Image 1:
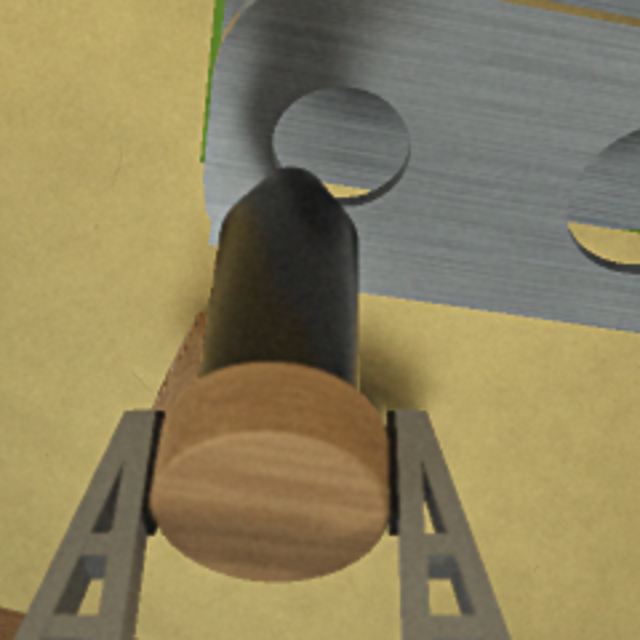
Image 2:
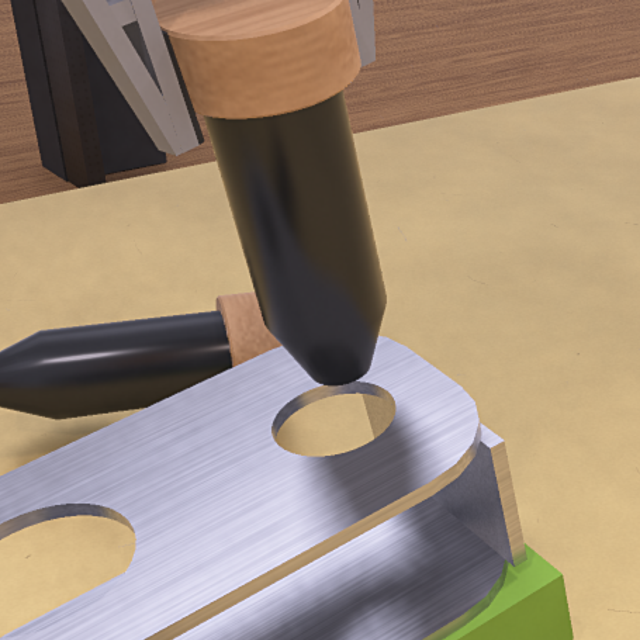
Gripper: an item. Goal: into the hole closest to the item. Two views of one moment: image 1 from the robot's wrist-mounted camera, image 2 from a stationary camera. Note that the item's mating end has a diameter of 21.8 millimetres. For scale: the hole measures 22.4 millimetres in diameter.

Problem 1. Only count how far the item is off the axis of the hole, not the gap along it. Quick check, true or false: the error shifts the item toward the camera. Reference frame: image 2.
False
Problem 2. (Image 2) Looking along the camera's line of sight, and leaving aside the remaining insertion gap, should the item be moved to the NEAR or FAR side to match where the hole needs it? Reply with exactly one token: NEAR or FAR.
NEAR
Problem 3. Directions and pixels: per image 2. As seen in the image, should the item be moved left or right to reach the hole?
Left
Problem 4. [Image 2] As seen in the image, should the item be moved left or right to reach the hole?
Left
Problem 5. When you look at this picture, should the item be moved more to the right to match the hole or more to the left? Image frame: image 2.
left
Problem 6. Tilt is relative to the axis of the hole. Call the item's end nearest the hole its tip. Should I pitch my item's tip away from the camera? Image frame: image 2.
No.
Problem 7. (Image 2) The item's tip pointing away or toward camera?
away
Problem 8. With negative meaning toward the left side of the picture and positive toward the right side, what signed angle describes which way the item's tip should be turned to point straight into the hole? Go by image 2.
+2°
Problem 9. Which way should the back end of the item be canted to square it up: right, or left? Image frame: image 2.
It should be canted left.
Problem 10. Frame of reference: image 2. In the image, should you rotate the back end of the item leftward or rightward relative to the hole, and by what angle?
Leftward, 2°
